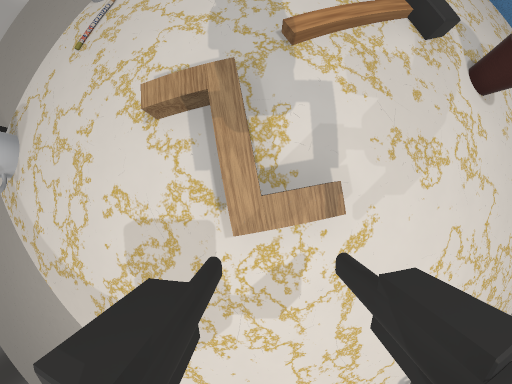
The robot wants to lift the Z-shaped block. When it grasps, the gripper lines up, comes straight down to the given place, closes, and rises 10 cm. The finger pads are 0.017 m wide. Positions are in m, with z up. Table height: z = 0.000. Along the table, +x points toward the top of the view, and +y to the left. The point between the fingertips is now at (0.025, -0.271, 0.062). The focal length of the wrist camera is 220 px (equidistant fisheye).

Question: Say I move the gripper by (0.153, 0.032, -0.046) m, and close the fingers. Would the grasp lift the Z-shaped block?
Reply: No.

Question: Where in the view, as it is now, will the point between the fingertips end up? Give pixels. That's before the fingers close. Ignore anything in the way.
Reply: (238, 76)

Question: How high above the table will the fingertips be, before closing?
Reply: 0.016 m

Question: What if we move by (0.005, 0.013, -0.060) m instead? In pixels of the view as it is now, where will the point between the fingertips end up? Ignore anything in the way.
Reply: (260, 241)

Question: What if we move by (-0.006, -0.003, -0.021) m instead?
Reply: (282, 265)
